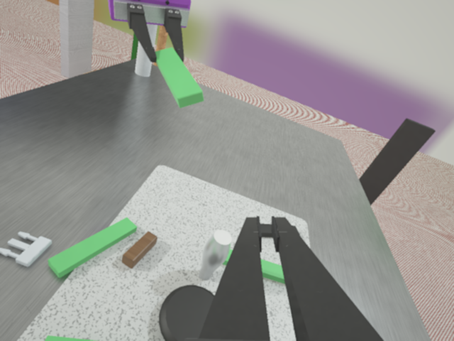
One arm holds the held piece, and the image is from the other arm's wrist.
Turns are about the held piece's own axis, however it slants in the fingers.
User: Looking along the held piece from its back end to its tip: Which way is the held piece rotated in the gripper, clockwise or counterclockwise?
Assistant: Clockwise
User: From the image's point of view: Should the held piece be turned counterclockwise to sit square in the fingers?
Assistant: No
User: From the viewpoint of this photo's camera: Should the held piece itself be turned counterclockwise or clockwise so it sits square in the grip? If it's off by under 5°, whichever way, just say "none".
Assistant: Clockwise
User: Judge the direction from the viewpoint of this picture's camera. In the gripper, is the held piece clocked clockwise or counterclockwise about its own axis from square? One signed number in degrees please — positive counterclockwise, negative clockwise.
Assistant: +17
